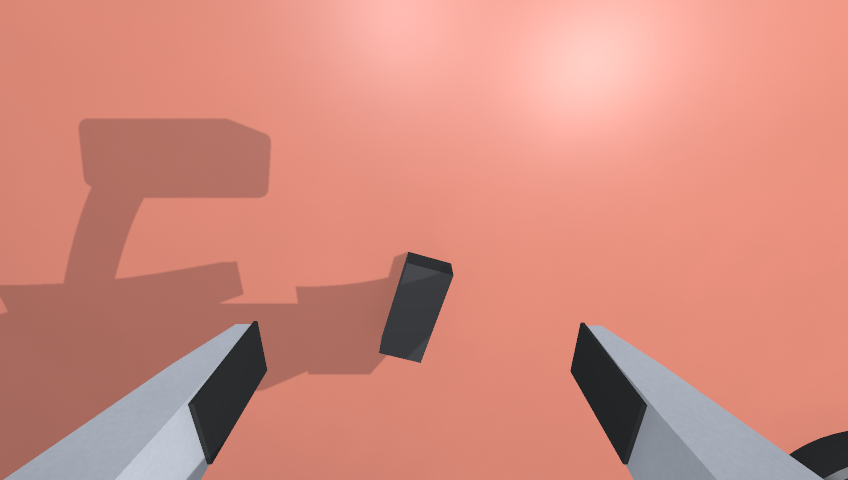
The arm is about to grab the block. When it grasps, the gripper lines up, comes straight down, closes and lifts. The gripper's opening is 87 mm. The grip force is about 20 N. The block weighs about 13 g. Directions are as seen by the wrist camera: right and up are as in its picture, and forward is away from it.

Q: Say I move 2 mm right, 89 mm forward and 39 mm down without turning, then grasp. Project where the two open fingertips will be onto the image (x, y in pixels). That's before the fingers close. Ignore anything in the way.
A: [346, 366] and [505, 366]

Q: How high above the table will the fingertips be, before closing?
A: 3 mm

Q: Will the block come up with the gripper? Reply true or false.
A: false

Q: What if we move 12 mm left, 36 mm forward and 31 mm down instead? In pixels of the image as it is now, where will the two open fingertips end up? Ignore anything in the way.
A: [277, 397] and [503, 398]

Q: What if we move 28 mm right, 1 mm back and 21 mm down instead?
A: [364, 423] and [679, 423]

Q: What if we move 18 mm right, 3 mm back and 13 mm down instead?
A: [326, 396] and [646, 396]

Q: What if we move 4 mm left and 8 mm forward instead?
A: [262, 338] and [550, 339]

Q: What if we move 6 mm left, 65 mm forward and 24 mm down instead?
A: [316, 353] and [501, 353]

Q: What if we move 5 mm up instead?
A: [263, 328] and [574, 330]

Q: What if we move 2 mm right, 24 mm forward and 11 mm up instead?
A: [302, 292] and [550, 293]
